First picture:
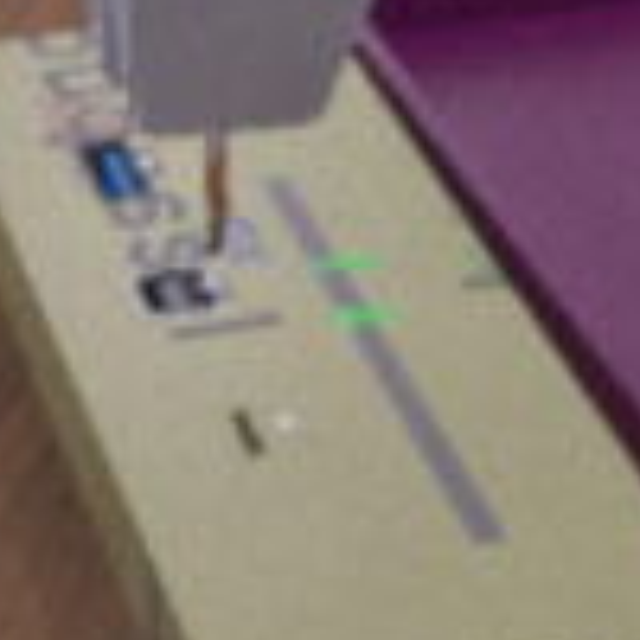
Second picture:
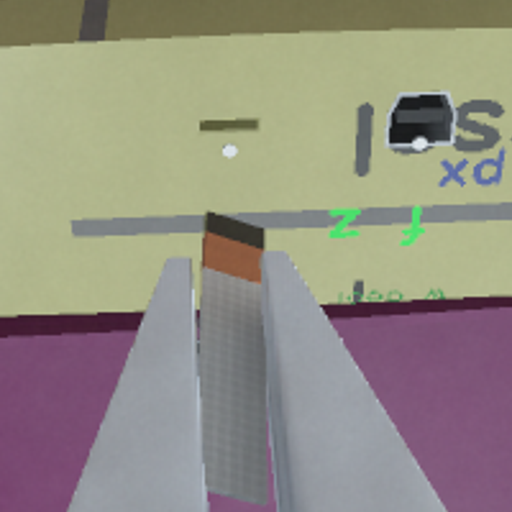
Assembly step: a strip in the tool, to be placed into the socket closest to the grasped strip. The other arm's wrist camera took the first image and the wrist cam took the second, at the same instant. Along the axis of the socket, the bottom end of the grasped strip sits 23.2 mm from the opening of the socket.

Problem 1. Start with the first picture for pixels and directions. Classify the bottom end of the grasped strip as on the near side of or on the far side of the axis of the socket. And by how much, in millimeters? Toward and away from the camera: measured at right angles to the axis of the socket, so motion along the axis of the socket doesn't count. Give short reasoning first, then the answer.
The first picture: leading end at [219, 233], socket at [246, 431]
The second picture: leading end at [234, 223], socket at [228, 126]
Let g be the gap along the axis, d the offset away from the first picture's camera, and s the offset to the right in the first picture
s ≈ -2.8 mm
In the first picture it looks 18.4 mm out along the axis: 0.81 g + 0.59 d = 18.4
In the second picture it looks 0.2 mm across the axis (right is positive): 0.96 d - 0.3 s = 0.2
Solving: g = 23.2 mm, d = -0.7 mm
Final answer: near side, 0.7 mm
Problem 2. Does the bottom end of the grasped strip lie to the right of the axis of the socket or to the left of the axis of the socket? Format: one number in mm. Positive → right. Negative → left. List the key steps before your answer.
Leading end at [219, 233], socket at [246, 431]
Gap along the axis ≈ 23.2 mm
Pushed straight in, it lands at [218, 435]
Its miss has a component of 28.0 px left
Scale that way ≈ 10.11 px/mm
Offset = 28.0 / 10.11 = 2.8 mm
Final answer: -2.8
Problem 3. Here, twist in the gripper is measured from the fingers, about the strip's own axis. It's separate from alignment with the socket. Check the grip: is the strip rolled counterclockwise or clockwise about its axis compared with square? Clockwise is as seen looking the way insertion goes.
clockwise
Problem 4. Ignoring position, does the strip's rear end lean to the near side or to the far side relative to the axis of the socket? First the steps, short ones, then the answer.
Leading end at [219, 233]
10 mm back along its center line: [214, 142]
If it were straight, that would be at [220, 139]
The difference has a component of 3.1 px to the near side
At about 5.55 px/mm, that's 3.1 / 5.55 = 0.6 mm
Its rear end leans asin(0.6 / 10) = 3° that way, so its leading end points to the far side
Final answer: near side
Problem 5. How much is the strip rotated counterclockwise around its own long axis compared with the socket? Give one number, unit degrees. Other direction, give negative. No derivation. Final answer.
-23
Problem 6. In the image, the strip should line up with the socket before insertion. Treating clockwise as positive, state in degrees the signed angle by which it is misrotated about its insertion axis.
+23°
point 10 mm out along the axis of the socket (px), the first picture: [247, 347]
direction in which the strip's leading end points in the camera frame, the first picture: [0.04, 0.74, 0.67]
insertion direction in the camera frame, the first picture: [-0.01, 0.78, 0.63]
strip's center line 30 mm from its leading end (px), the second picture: [230, 413]
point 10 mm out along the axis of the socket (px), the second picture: [230, 172]
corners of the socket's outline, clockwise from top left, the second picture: [199, 122], [257, 120], [257, 129], [200, 132]
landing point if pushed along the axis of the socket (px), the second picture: [229, 108]
